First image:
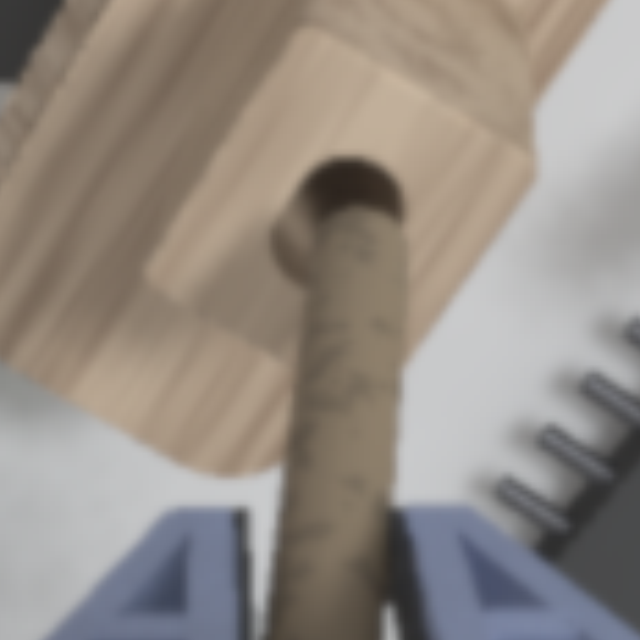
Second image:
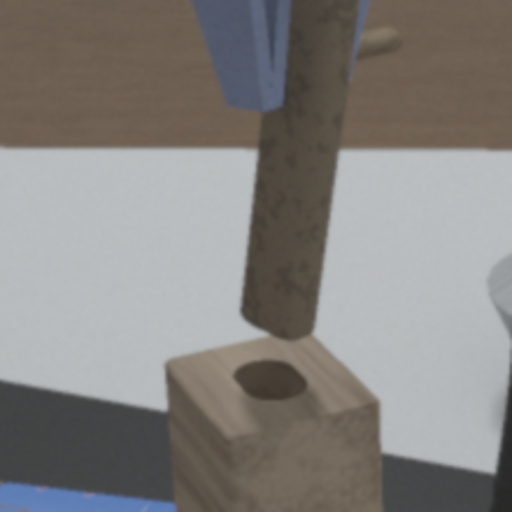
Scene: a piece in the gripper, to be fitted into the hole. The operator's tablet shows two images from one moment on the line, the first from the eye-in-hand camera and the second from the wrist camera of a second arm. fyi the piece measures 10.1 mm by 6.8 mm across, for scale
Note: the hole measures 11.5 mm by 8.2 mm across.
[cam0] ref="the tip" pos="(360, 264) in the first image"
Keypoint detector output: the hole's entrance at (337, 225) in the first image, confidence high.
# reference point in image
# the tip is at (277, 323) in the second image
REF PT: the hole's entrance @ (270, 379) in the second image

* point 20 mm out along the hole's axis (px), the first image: (323, 341)
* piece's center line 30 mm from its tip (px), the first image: (332, 546)
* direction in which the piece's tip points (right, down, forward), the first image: [0.13, -0.51, 0.85]
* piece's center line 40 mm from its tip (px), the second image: (312, 35)
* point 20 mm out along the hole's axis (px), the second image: (263, 236)
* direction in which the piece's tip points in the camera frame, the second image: [-0.16, 0.82, 0.55]
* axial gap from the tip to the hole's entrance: 0.7 cm
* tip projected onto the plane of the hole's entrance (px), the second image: (279, 373)
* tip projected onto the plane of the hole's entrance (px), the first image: (364, 225)
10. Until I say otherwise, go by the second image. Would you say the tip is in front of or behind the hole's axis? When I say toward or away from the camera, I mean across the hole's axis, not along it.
behind
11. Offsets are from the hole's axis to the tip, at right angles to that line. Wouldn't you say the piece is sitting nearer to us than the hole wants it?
No
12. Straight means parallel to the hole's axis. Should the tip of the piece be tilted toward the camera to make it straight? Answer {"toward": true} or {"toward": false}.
{"toward": true}
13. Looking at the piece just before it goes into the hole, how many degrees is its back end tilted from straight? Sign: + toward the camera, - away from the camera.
+7°
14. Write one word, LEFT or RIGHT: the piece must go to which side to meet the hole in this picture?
LEFT
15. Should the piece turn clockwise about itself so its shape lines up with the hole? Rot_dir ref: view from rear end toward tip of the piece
yes
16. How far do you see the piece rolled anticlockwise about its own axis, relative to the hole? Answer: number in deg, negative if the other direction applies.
31
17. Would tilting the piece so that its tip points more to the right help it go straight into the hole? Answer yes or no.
yes
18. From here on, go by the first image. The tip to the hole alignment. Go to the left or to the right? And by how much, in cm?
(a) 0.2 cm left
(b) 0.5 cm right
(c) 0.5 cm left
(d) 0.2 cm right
a
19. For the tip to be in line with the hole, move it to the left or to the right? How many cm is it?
left, 0.2 cm
